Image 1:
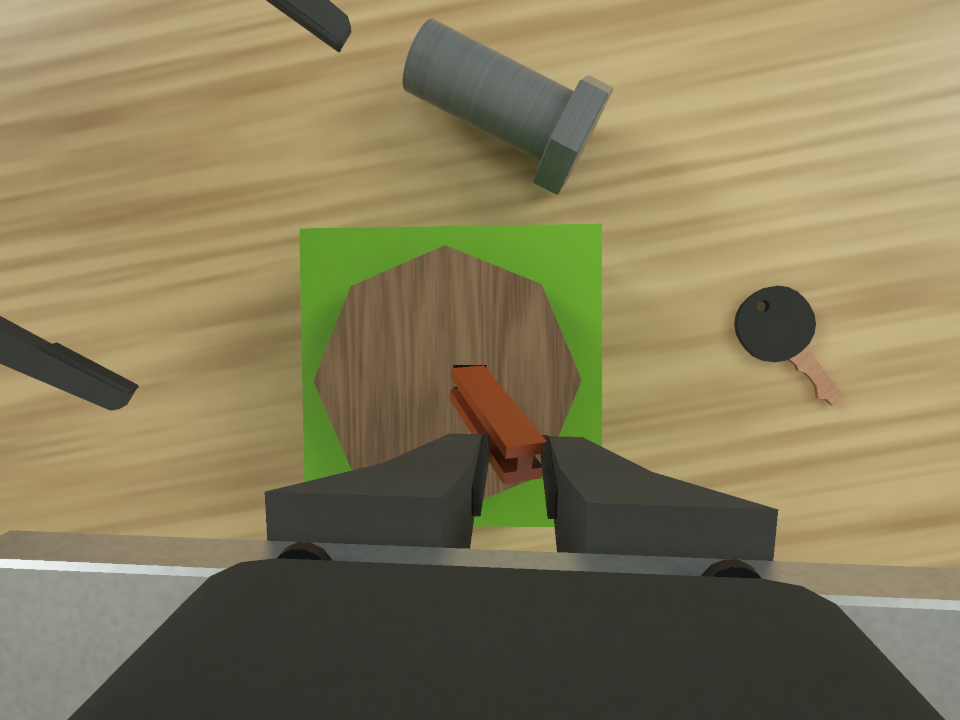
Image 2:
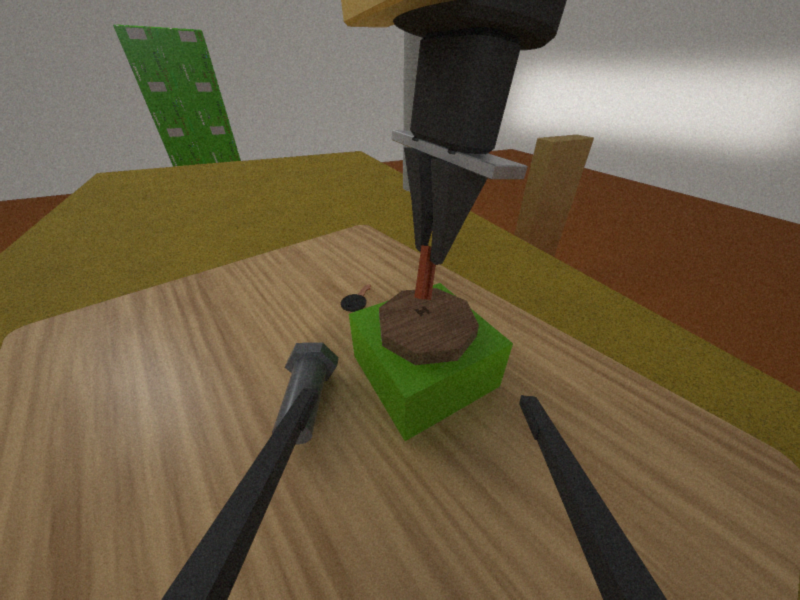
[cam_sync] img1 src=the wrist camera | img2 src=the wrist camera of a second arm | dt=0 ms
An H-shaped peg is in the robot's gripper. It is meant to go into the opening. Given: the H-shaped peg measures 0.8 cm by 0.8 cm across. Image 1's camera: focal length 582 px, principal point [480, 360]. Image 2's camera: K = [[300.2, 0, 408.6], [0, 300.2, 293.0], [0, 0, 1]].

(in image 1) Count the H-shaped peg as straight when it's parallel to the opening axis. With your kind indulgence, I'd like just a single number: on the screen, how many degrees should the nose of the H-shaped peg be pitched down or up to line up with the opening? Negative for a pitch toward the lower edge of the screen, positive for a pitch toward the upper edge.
-21°
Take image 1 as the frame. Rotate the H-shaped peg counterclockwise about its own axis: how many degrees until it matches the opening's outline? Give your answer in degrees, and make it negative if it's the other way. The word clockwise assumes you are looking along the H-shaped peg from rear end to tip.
+1
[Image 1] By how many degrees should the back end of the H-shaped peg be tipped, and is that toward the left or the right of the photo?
22°, toward the left.
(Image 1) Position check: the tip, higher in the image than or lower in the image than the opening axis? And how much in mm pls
higher, 1 mm
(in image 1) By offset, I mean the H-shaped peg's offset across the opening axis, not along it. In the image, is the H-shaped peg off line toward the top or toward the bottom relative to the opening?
Toward the top
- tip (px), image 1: [466, 382]
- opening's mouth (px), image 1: [469, 381]
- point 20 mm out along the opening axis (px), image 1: [463, 388]
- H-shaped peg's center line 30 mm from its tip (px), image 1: [516, 451]
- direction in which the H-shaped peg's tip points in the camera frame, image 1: [-0.33, -0.40, 0.85]
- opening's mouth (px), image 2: [422, 311]
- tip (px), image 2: [422, 298]
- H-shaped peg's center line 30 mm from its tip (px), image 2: [429, 253]
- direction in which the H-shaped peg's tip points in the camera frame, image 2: [-0.14, 0.99, 0.09]
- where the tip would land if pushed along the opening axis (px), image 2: [421, 311]
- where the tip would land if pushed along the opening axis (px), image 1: [469, 378]
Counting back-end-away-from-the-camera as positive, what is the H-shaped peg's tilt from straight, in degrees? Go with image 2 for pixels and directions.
31 degrees
